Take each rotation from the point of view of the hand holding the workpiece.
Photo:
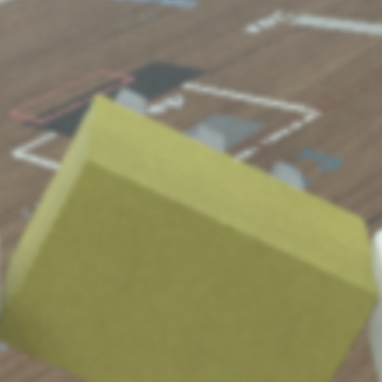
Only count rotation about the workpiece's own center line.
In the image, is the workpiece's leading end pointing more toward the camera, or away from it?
away

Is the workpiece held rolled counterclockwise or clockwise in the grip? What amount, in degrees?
26.9 degrees clockwise

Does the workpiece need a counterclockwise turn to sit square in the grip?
yes
